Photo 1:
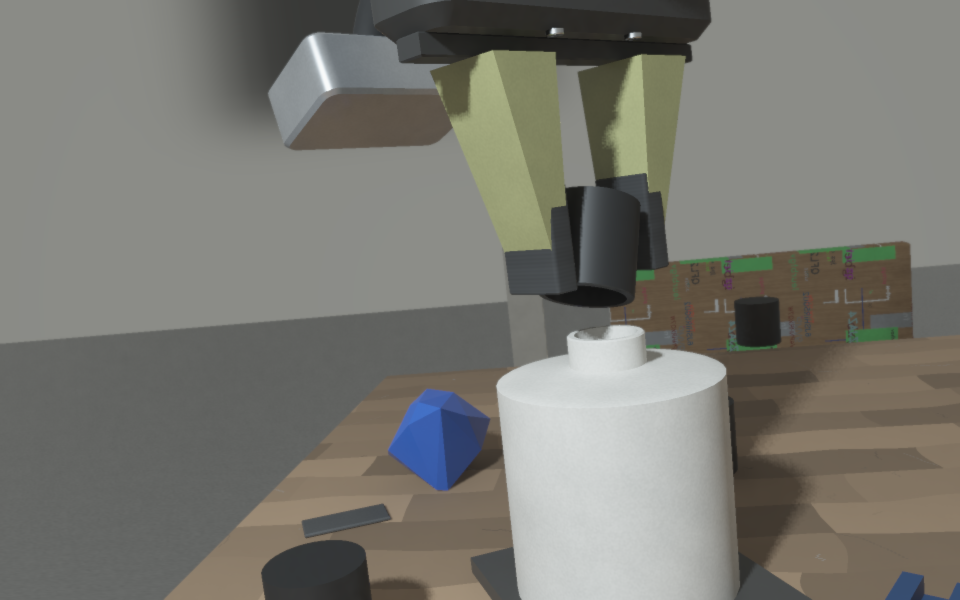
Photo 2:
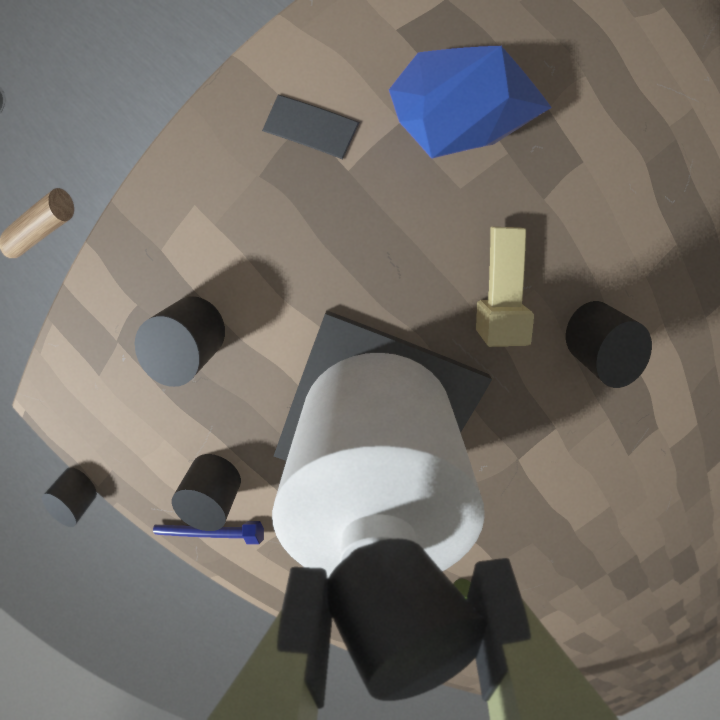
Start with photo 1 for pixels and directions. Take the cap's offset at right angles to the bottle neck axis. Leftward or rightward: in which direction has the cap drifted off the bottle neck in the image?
Leftward
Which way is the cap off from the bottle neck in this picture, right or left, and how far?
Left, 4.9 mm
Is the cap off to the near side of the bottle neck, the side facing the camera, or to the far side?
far
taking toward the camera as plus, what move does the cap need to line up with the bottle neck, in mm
+3.8 mm
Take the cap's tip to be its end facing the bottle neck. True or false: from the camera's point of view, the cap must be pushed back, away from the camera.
False
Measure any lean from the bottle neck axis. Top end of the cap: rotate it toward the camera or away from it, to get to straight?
Toward
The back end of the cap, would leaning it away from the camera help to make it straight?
No
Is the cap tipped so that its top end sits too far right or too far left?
right
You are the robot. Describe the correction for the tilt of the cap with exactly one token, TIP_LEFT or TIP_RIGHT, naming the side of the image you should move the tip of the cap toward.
TIP_RIGHT
